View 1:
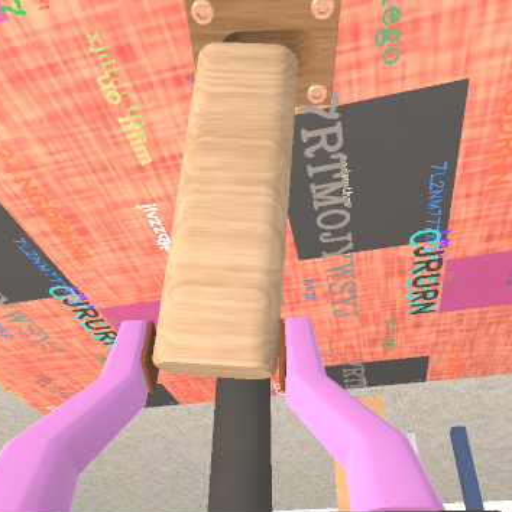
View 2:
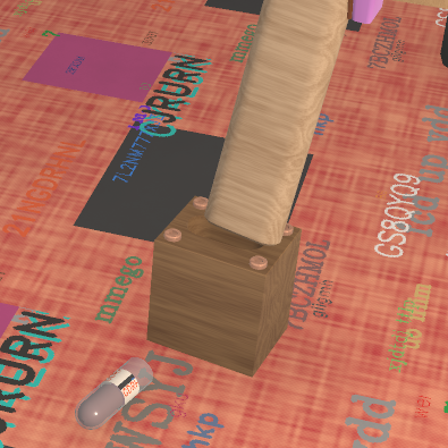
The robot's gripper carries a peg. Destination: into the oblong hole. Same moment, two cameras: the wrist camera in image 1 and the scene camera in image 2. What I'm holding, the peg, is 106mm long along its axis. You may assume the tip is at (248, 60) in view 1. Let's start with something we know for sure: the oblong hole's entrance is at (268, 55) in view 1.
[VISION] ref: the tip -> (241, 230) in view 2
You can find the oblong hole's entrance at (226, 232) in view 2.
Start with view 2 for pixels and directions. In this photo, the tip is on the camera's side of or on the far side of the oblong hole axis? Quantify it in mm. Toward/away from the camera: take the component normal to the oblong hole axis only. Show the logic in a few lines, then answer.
View 2: tip at (241, 230), oblong hole at (226, 232)
View 1: tip at (248, 60), oblong hole at (268, 55)
Let g be the gap along the axis, d the offset away from view 2's camera, and s the offset to the right in view 2
s ≈ 6.1 mm
In view 2 it looks 1.5 mm out along the axis: 0.84 g + 0.55 d = 1.5
In view 1 it looks 1.4 mm out along the axis: 0.46 g + 0.83 d + 0.31 s = 1.4
Solving: g = 3.4 mm, d = -2.5 mm
So: 2.5 mm to the camera's side
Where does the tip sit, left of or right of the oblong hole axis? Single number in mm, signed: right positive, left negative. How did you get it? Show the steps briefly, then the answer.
Tip at (241, 230), oblong hole at (226, 232)
Gap along the axis ≈ 3.5 mm
Pushed straight in, it lands at (240, 237)
Its miss has a component of 15.3 px right
Scale that way ≈ 2.51 px/mm
Offset = 15.3 / 2.51 = 6.1 mm
So: 6.1
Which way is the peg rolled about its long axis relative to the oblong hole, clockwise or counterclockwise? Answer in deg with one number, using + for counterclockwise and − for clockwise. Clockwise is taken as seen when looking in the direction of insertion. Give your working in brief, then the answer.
Across its tip, its midline runs from (208, 216) to (275, 244)
Matched to the oblong hole, that would run from (207, 216) to (276, 243)
So it's rolled about 2° clockwise
So: -2
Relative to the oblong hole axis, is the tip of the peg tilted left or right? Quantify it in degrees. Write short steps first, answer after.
Tip at (241, 230)
50 mm back along its center line: (275, 113)
If it were straight, that would be at (254, 120)
The difference has a component of 20.2 px right
At about 2.64 px/mm, that's 20.2 / 2.64 = 7.7 mm
Its back end leans asin(7.7 / 50) = 9° that way, so its tip points left
So: 9 deg left
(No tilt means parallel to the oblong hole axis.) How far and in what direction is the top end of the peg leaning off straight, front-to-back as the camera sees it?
11° away from the camera
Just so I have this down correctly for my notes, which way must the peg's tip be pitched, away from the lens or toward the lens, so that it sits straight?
Away
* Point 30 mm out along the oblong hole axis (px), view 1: (268, 109)
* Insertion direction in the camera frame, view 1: [0.01, -0.86, 0.52]
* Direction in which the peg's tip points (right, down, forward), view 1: [0.08, -0.95, 0.31]
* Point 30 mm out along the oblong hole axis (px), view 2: (233, 168)
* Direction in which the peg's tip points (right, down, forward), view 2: [-0.22, 0.88, 0.42]
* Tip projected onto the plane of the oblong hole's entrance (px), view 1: (248, 55)
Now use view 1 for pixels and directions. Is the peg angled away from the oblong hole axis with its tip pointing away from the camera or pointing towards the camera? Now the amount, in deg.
13 deg towards
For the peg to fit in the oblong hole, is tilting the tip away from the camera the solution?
Yes
